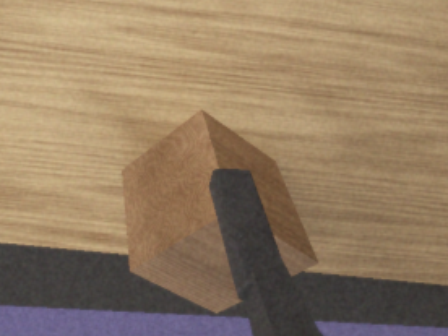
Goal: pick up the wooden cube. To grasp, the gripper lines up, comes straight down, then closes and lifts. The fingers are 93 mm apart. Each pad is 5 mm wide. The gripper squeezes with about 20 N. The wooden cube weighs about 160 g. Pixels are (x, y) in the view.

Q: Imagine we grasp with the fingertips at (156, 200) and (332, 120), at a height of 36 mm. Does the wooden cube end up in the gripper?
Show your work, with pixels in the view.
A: Way in: a finger hits the wooden cube at (149, 258).
Answer: No
